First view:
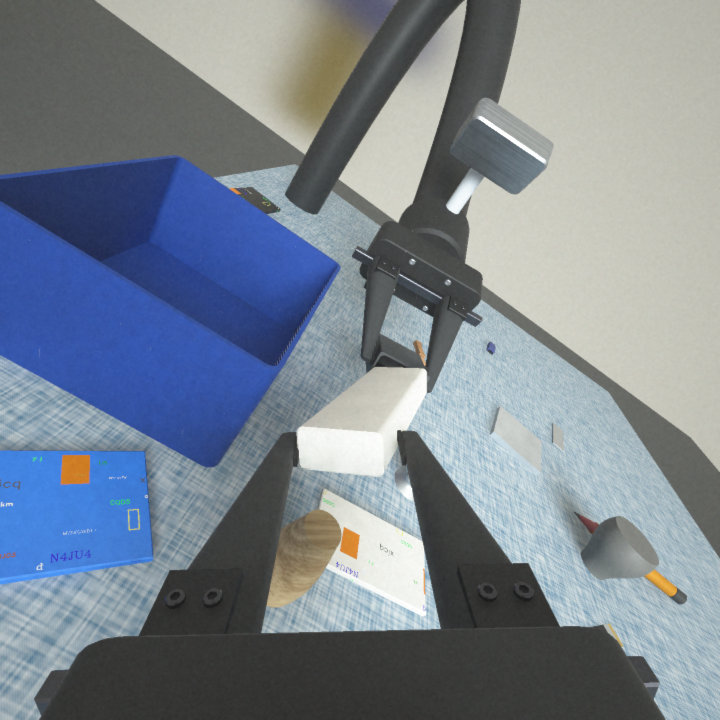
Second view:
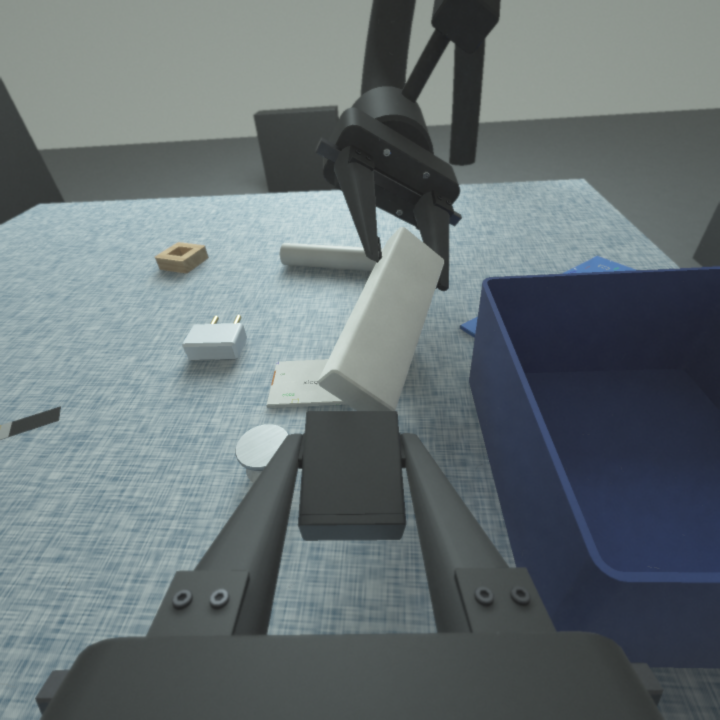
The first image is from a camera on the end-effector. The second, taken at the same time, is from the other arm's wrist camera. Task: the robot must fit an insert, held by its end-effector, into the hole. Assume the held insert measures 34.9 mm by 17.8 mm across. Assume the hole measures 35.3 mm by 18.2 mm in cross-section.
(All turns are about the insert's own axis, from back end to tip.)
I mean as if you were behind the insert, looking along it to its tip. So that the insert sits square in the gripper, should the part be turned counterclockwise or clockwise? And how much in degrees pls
2 deg clockwise
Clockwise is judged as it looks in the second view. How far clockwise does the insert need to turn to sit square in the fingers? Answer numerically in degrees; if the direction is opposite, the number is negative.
-2
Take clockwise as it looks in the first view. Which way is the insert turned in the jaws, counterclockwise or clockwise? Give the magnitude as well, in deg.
2 deg counterclockwise
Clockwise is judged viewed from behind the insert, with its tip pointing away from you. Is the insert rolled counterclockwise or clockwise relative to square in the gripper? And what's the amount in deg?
2 deg counterclockwise
